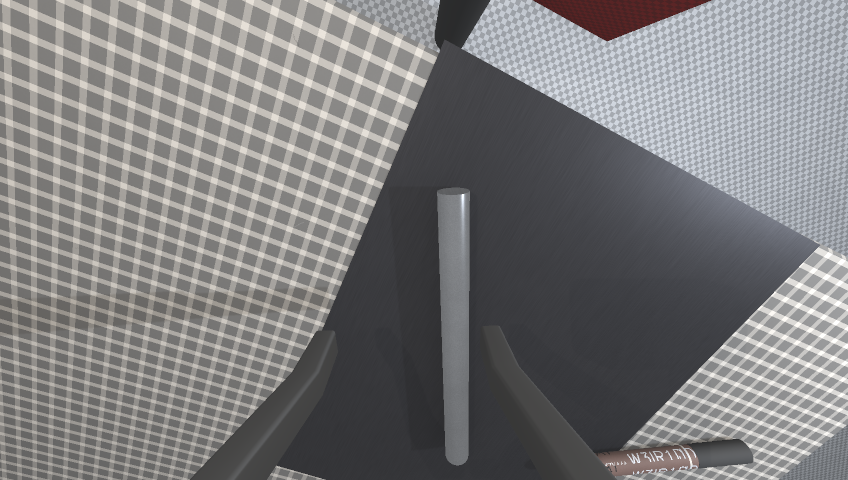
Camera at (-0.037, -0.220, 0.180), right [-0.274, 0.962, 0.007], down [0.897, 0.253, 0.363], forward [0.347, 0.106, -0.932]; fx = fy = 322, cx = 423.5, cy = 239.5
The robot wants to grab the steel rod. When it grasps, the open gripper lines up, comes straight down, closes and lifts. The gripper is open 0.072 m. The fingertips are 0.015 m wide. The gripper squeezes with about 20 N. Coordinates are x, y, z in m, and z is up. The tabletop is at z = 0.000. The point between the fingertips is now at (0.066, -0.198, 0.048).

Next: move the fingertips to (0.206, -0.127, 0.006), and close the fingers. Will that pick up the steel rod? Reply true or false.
false
